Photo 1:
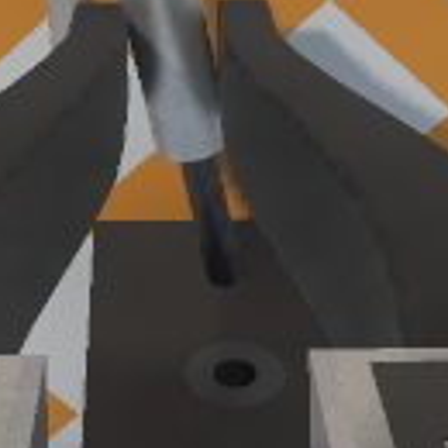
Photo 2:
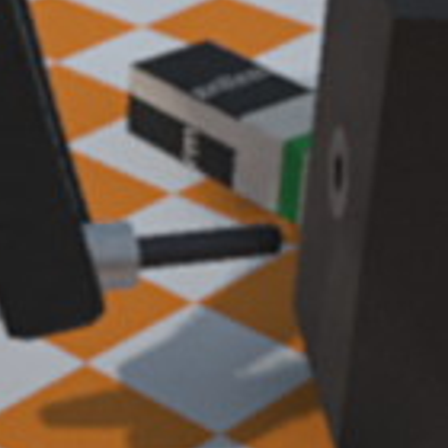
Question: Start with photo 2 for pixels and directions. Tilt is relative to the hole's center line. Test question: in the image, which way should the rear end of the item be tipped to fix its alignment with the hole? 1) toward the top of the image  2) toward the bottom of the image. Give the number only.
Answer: 1

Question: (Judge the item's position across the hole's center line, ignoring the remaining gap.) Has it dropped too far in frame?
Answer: Yes

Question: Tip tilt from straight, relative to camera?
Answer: 9° away from the camera.

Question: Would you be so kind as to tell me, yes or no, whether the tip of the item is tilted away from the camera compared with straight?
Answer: Yes

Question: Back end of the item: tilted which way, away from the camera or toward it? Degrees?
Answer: Toward the camera, 9°

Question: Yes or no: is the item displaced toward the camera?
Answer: No

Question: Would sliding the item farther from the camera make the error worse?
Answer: Yes

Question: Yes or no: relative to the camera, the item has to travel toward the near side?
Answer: Yes
